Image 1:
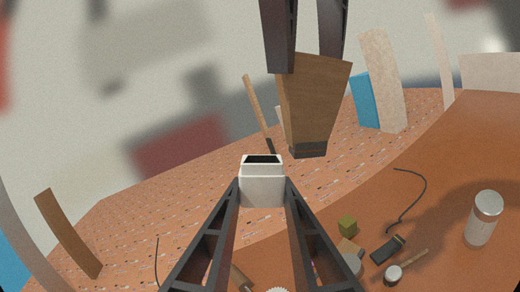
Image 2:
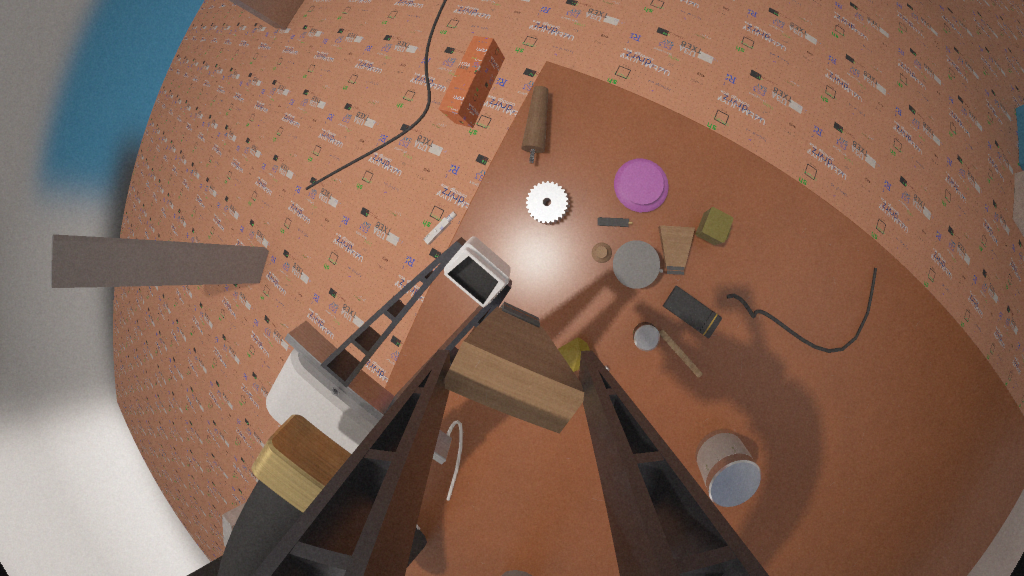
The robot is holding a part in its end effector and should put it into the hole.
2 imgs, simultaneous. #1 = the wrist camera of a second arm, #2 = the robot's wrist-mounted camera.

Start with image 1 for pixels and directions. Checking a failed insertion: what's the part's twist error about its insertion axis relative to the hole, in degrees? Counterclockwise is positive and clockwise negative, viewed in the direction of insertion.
15°
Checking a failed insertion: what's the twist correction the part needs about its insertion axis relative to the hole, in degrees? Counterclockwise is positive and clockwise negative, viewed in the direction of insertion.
-15°
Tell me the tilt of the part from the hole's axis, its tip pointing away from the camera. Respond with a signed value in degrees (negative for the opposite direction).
1
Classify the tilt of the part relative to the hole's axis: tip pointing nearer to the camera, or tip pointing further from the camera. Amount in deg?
further, 1°
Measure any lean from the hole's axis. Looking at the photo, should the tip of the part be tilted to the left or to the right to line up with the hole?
To the right.
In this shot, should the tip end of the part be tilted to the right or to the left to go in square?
It should be tilted to the right.
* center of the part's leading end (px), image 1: (305, 154)
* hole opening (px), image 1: (261, 158)
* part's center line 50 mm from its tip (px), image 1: (312, 64)
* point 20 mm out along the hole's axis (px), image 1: (261, 124)
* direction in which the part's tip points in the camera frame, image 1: [-0.03, 0.96, 0.29]
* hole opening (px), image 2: (474, 279)
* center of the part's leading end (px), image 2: (515, 320)
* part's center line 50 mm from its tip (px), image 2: (515, 384)
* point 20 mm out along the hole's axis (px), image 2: (467, 292)
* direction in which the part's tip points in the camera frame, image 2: [0.02, -0.28, 0.96]
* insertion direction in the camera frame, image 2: [0.04, -0.24, 0.97]
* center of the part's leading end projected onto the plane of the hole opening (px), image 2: (515, 317)
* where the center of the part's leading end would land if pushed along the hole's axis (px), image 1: (305, 159)
